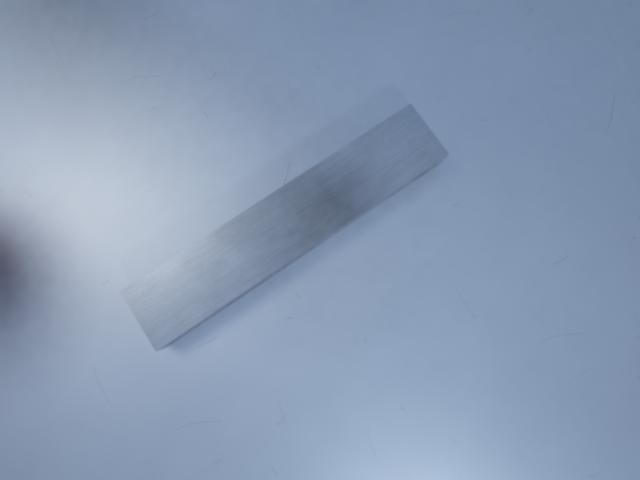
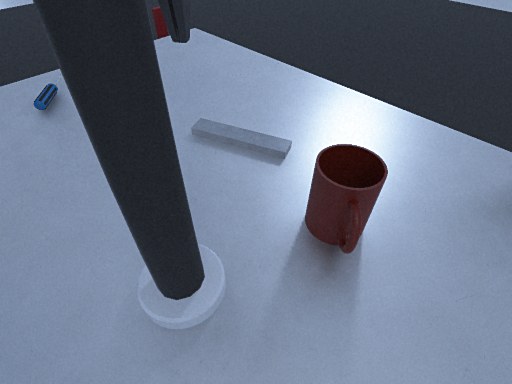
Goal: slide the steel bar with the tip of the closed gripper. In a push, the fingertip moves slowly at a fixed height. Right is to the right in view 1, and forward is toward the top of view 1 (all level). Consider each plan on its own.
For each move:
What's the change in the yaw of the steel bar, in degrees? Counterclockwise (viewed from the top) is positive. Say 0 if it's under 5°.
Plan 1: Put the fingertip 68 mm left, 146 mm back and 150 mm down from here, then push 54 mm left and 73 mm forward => -28
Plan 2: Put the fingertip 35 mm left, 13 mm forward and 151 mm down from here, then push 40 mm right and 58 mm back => -25
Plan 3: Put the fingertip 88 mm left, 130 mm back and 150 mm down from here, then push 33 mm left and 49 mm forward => -24
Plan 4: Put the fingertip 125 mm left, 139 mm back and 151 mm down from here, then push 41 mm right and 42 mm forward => 0
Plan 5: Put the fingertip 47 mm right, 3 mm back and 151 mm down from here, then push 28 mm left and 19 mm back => 0
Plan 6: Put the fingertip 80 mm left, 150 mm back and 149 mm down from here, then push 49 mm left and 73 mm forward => -28
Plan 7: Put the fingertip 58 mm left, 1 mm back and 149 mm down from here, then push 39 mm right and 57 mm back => -26
